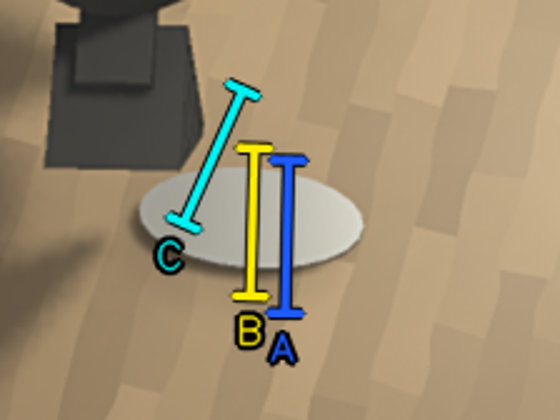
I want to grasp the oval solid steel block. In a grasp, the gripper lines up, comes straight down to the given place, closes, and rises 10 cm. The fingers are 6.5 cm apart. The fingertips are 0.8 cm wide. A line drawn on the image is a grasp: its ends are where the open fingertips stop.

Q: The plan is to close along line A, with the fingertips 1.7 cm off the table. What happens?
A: The fingers miss it, and close on air.
